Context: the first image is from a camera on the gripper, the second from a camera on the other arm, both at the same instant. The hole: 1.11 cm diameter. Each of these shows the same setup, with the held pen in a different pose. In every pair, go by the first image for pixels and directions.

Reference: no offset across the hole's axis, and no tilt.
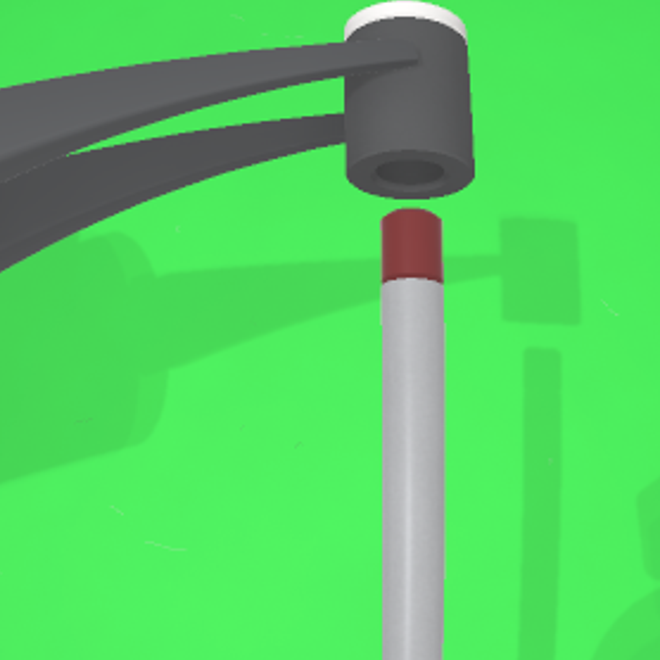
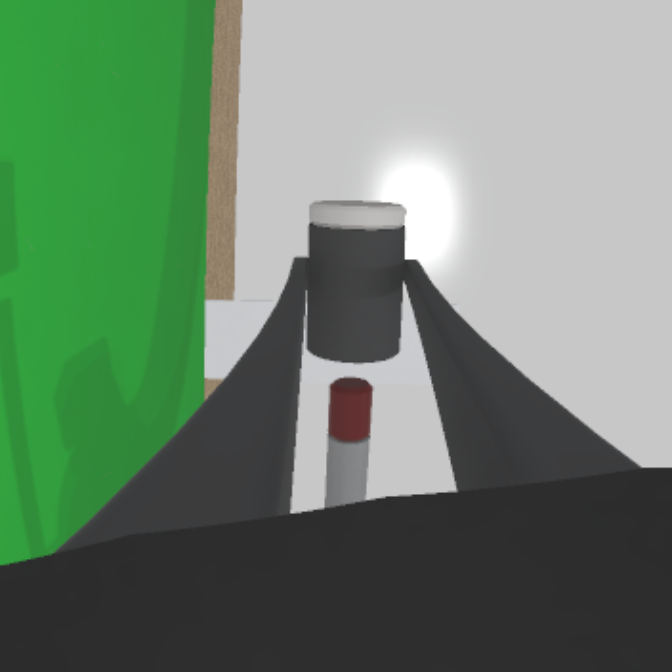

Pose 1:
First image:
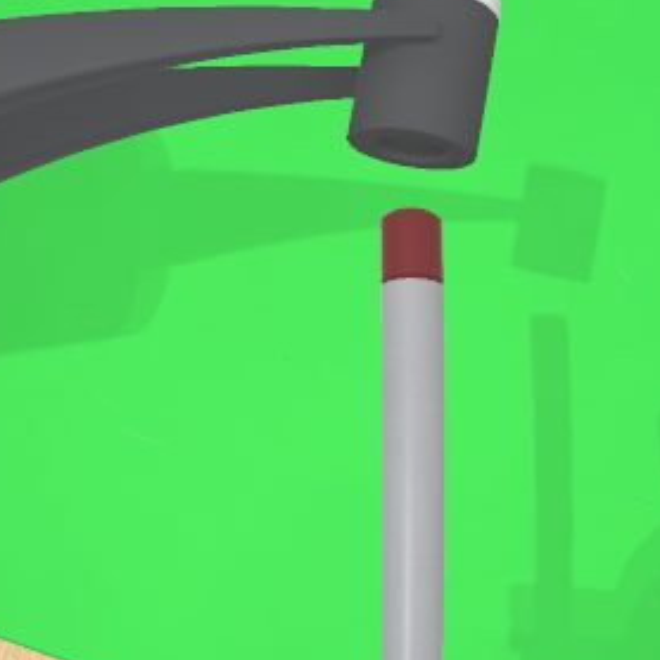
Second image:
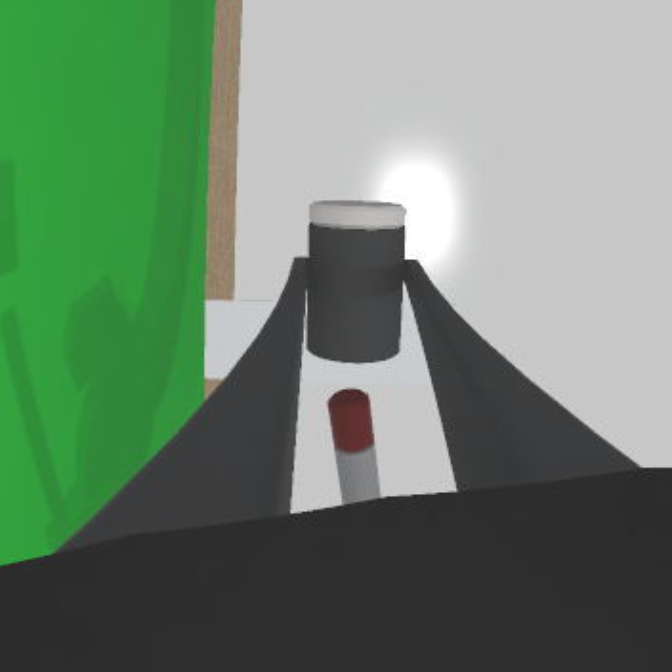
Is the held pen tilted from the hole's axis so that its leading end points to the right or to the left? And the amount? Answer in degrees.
left, 9 degrees

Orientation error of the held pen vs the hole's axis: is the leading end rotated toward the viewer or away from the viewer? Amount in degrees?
away, 10 degrees

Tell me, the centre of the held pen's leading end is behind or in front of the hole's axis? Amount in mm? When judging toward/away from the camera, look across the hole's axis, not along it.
behind, 0.6 mm
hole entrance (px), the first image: (411, 150)

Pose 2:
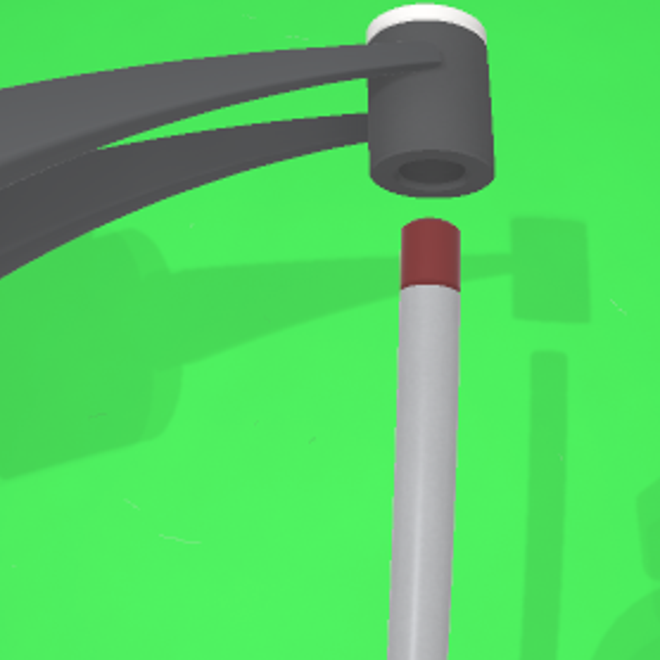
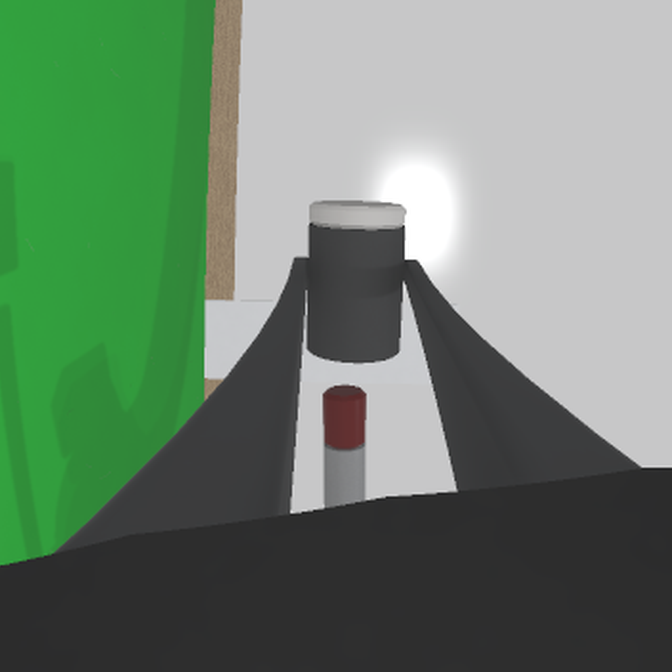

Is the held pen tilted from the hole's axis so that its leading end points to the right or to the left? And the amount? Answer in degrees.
right, 2 degrees

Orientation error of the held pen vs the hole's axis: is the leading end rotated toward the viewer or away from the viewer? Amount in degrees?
away, 3 degrees

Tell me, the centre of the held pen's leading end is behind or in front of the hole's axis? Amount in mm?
behind, 1.5 mm
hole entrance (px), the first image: (432, 175)

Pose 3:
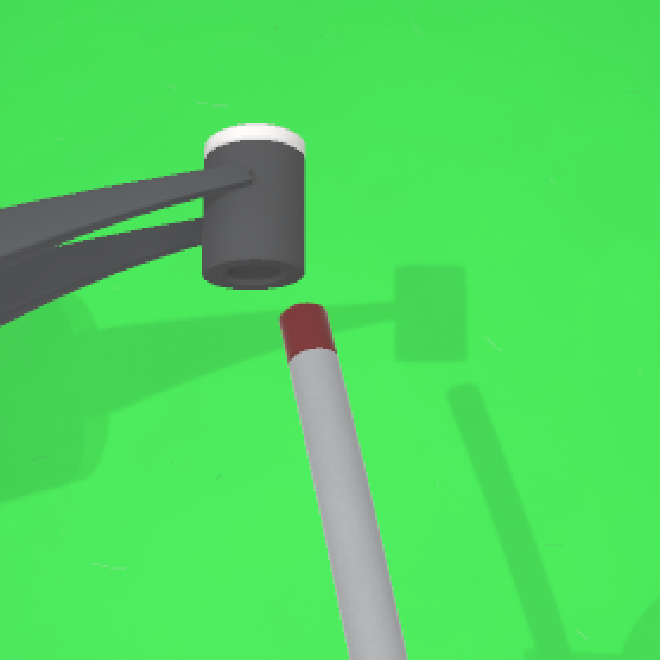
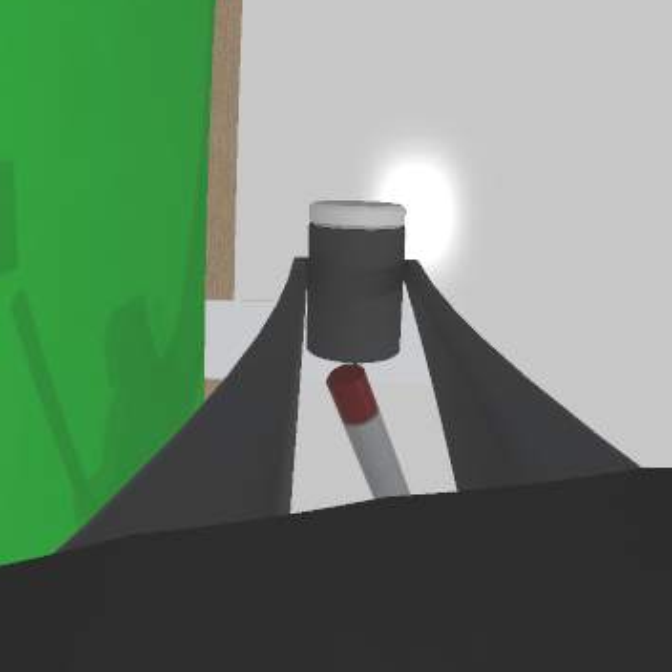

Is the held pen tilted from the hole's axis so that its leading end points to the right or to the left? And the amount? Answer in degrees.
left, 9 degrees

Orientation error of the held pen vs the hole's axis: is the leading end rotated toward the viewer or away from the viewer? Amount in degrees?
away, 22 degrees

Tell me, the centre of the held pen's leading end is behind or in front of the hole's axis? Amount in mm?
behind, 0.4 mm
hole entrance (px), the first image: (253, 275)

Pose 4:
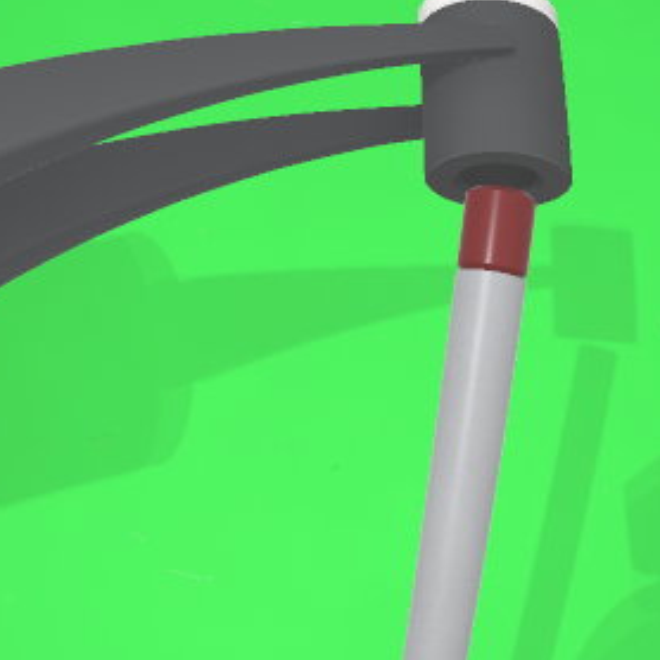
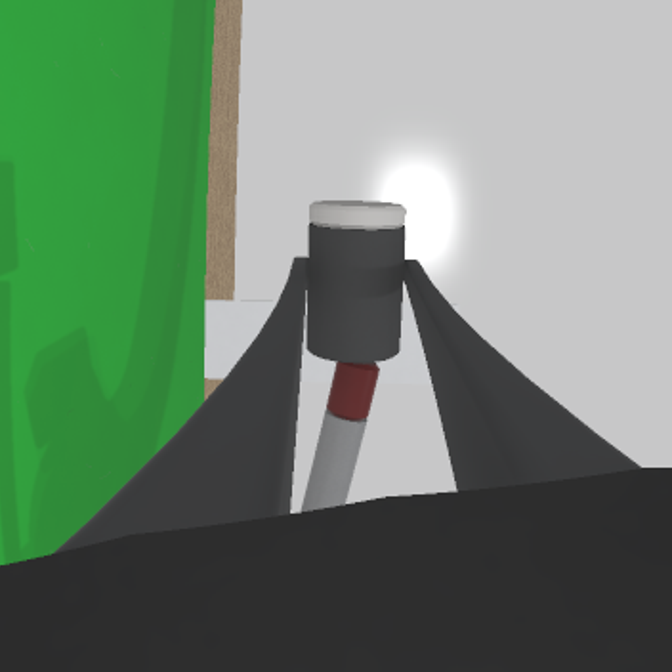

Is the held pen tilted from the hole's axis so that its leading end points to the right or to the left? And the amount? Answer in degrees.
right, 8 degrees

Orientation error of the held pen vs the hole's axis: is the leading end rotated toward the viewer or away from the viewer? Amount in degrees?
toward, 10 degrees

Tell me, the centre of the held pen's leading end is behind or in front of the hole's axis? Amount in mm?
in front, 1.6 mm
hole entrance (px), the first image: (498, 182)

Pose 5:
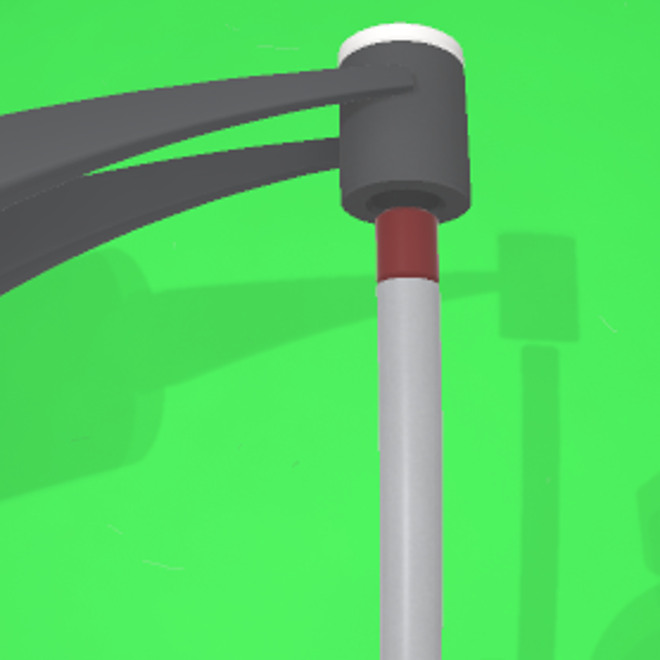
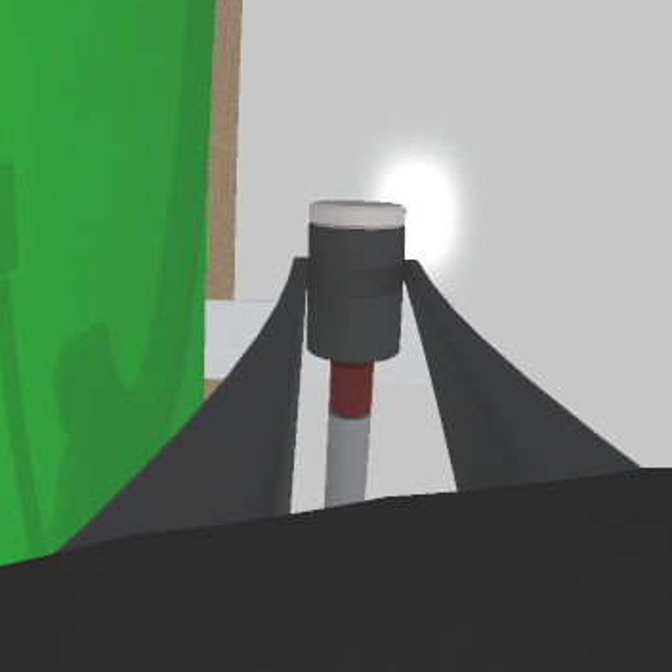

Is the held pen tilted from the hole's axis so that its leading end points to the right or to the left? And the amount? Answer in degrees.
0 degrees

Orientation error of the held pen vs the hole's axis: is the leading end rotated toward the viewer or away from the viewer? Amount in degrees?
0 degrees

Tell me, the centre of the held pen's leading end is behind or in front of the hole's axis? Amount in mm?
0.0 mm
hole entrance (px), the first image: (405, 205)
